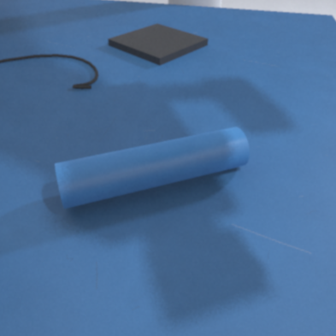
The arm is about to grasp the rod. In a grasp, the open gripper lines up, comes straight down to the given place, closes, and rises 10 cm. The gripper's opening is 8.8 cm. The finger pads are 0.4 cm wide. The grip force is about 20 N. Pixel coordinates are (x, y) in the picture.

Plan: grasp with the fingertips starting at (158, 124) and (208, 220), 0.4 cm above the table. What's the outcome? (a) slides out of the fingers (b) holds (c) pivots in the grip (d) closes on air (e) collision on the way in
b
